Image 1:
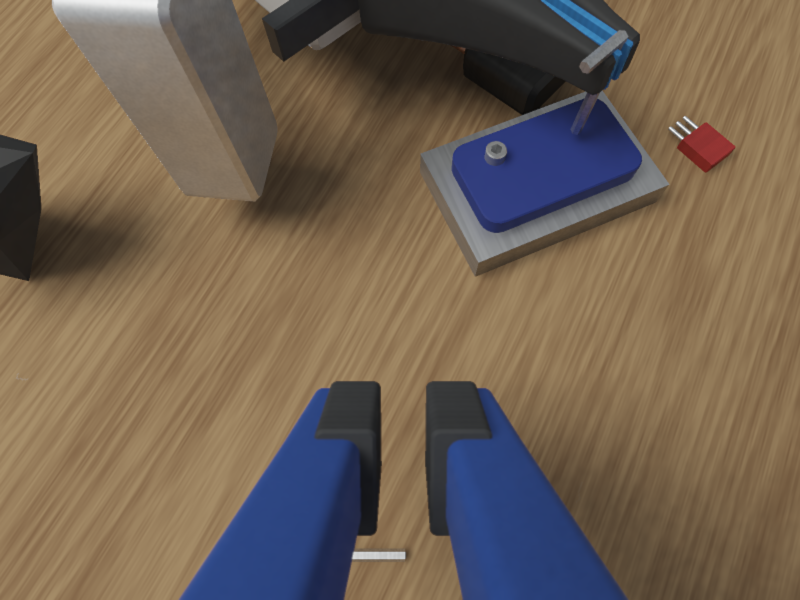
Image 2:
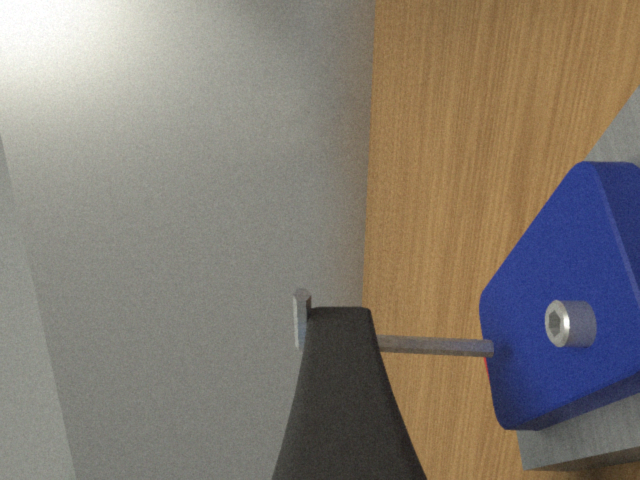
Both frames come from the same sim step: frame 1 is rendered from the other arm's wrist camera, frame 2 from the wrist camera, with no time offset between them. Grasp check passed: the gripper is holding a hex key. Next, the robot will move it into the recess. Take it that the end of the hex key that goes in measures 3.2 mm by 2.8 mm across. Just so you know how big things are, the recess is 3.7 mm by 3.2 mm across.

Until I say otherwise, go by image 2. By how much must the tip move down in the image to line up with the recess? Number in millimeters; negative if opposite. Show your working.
Tip at (492, 348), recess at (554, 323)
Gap along the axis ≈ 0.2 mm
Pushed straight in, it lands at (493, 348)
Its miss has a component of 26.0 px down in the image
Scale that way ≈ 6.39 px/mm
Offset = 26.0 / 6.39 = 4.1 mm
Final answer: -4.1
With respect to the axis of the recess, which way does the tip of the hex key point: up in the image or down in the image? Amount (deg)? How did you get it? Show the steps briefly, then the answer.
Tip at (492, 348)
30 mm back along its center line: (330, 340)
If it were straight, that would be at (329, 345)
The difference has a component of 4.7 px up in the image
At about 5.49 px/mm, that's 4.7 / 5.49 = 0.9 mm
Its rear end leans asin(0.9 / 30) = 2° that way, so its tip points down in the image
Final answer: Down, 2°
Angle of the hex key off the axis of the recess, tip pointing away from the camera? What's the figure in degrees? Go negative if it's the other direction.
-1
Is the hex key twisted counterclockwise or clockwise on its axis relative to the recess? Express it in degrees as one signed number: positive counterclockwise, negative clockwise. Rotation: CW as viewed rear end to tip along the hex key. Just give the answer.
+20
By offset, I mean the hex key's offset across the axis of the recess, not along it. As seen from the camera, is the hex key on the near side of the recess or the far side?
far
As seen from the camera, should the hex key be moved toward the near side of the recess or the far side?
near
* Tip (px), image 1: (575, 130)
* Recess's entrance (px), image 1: (496, 149)
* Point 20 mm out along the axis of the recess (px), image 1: (507, 102)
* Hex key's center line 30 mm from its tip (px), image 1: (611, 55)
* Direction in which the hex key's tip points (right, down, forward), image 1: [0.00, 0.34, 0.94]
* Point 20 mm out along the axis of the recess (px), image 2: (406, 320)
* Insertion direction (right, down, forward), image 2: [1.00, 0.02, -0.02]
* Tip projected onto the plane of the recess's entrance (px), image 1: (575, 131)
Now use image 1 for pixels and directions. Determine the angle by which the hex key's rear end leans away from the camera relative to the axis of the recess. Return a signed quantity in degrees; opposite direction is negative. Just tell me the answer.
-1
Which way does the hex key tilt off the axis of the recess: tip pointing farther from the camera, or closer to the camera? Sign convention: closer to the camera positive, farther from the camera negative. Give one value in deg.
-1
